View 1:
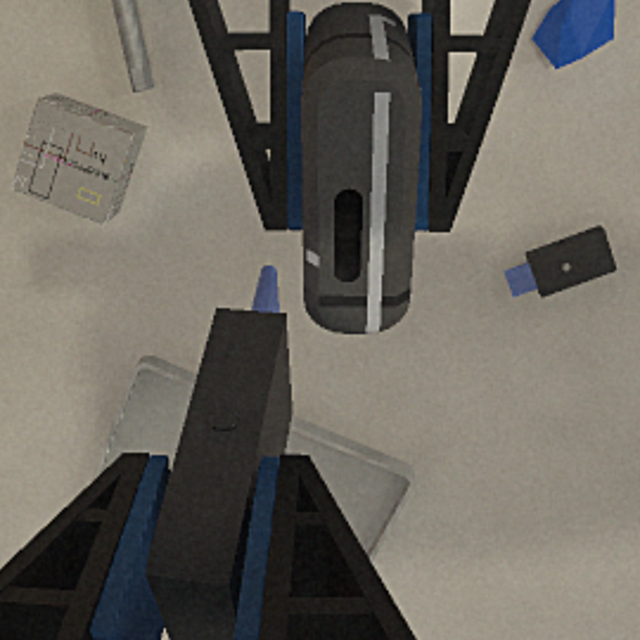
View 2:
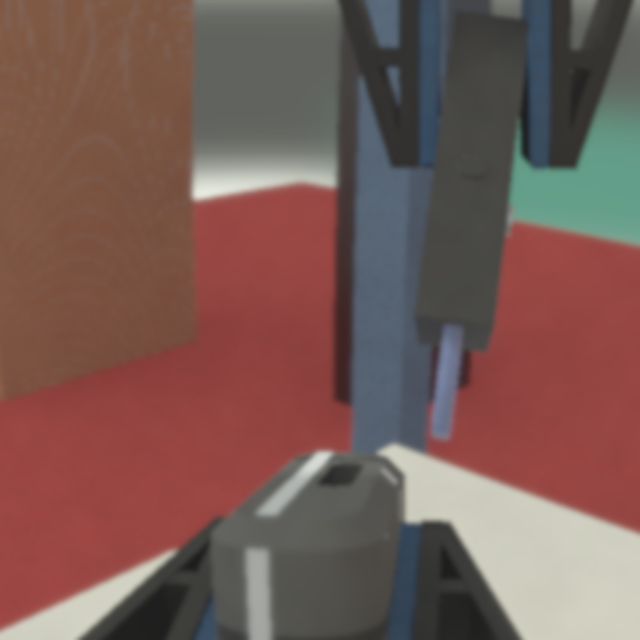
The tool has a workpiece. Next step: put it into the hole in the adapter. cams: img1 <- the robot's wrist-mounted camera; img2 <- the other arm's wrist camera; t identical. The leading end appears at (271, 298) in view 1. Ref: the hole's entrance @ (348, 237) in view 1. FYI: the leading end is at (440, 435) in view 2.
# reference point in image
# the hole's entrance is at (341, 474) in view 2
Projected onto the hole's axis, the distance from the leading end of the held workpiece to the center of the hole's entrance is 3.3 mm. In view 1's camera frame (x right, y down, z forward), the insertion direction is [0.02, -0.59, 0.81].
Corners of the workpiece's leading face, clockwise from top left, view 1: (261, 265), (276, 266), (281, 328), (267, 327)
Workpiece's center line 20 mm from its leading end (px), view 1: (244, 414)
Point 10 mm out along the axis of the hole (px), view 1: (349, 278)
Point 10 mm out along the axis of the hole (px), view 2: (340, 381)
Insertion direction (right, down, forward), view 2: [0.00, 1.00, 0.05]
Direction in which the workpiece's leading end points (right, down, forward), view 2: [-0.13, 0.98, -0.13]
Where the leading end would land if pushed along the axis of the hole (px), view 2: (440, 463)
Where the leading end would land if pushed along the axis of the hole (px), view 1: (272, 284)
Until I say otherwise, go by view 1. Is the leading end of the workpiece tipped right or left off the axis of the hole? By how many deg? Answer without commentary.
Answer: 7 deg right
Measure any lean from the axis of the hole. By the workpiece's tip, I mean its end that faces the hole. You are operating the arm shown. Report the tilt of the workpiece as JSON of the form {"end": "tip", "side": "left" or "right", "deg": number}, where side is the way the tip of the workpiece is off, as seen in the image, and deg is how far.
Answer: {"end": "tip", "side": "right", "deg": 7}
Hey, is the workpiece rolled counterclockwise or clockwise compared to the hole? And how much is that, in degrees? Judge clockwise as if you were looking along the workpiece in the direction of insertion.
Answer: 0 deg
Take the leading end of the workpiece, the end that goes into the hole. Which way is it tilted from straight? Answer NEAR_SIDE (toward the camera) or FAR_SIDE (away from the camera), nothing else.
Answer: NEAR_SIDE
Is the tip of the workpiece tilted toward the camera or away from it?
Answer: toward
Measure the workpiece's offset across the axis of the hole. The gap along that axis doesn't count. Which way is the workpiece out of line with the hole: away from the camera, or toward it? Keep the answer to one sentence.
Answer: It is out of line away from the camera.
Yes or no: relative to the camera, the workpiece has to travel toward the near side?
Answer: Yes
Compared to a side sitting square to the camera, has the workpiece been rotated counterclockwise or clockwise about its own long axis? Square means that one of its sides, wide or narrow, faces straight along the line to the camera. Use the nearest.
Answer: Counterclockwise
